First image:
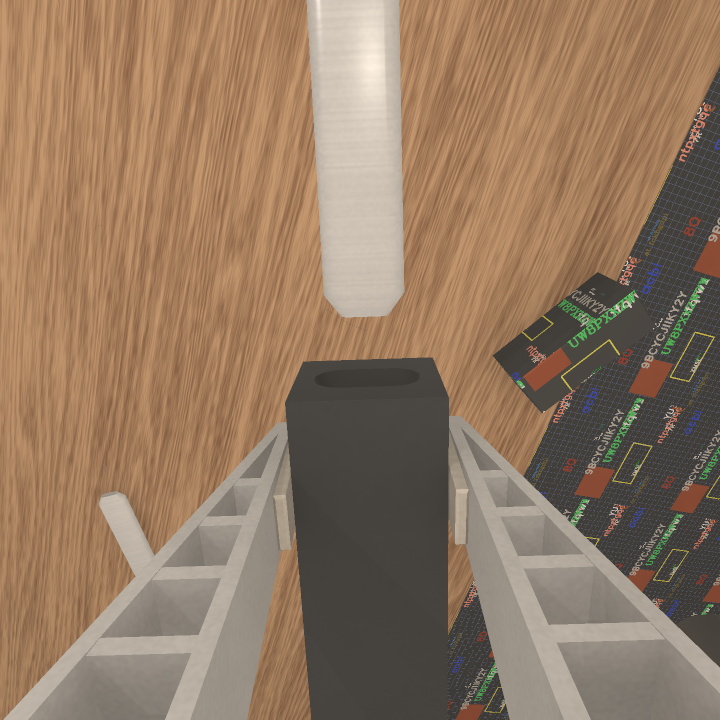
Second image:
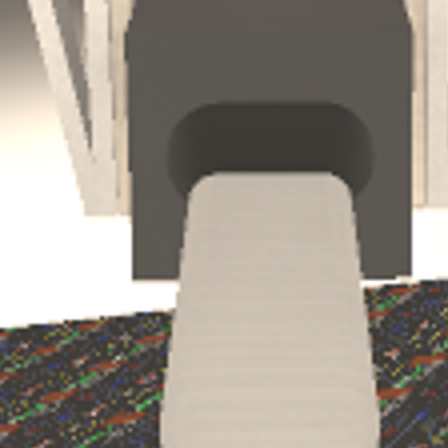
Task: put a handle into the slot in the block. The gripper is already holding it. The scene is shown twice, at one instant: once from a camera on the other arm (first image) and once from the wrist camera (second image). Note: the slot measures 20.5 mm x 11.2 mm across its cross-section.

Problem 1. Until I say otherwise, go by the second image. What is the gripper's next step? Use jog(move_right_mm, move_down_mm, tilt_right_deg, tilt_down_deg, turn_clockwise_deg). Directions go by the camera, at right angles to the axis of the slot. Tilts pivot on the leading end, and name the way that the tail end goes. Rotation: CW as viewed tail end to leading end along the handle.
jog(0.0, 0.0, 0, 0, 0)
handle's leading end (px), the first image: (364, 315)
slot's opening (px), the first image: (367, 377)
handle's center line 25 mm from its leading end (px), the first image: (359, 172)
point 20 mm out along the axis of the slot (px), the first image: (363, 272)
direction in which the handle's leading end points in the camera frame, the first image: [0.04, 0.96, 0.27]
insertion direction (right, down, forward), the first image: [0.04, 0.96, 0.27]
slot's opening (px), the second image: (270, 157)
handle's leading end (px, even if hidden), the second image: (270, 191)
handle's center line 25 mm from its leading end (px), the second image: (270, 273)
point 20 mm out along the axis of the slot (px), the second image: (270, 214)
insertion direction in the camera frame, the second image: [0.01, -0.32, 0.95]
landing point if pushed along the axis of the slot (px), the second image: (270, 157)
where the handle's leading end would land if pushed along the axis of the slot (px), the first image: (367, 377)
